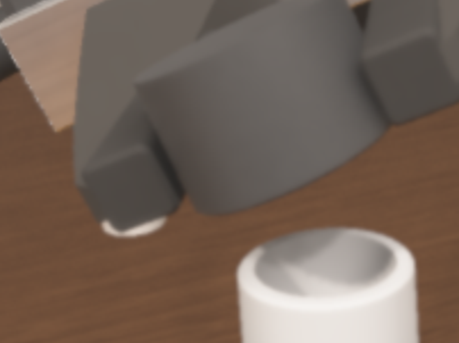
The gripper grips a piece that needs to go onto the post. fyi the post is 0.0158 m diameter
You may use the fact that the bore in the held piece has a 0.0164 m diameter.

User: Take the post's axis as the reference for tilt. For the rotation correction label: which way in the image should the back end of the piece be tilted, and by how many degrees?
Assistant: Right, 21°
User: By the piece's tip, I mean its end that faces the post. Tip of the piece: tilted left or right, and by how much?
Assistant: Right by 21°
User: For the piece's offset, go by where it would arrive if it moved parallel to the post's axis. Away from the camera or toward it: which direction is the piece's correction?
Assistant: Toward the camera.
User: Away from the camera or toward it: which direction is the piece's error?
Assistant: Away from the camera.
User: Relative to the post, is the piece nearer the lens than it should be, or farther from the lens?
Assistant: Farther
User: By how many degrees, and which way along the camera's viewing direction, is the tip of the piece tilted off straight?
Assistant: 5° toward the camera
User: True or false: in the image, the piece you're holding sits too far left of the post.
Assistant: True
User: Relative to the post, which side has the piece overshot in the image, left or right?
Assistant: Left
